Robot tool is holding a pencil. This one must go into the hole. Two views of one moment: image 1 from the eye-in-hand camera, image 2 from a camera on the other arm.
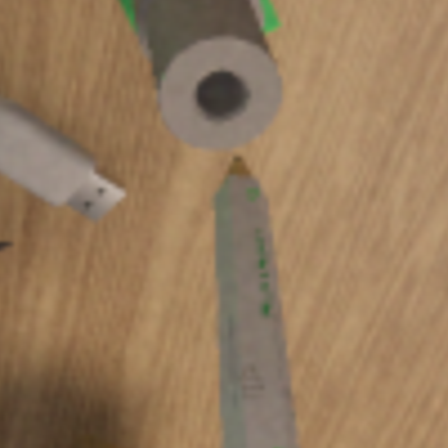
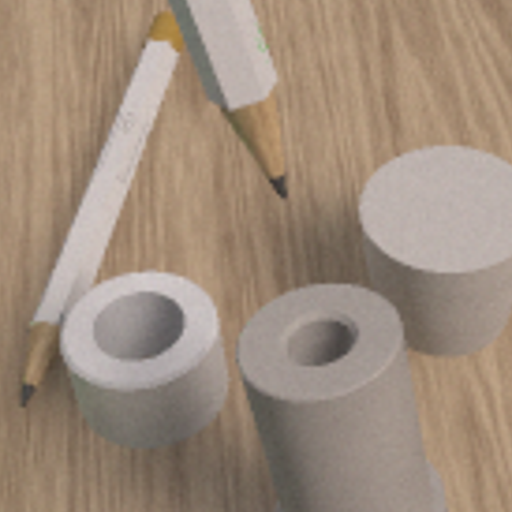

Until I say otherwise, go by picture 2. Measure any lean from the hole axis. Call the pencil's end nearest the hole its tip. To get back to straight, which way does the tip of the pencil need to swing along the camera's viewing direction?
Away from the camera
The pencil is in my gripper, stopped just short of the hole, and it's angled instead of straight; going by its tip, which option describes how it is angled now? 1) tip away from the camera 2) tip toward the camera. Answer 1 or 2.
2
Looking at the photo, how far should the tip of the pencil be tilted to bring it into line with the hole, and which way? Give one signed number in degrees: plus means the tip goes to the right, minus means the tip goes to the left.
-6°
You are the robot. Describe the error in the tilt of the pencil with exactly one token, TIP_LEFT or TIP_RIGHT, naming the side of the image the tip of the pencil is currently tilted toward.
TIP_RIGHT
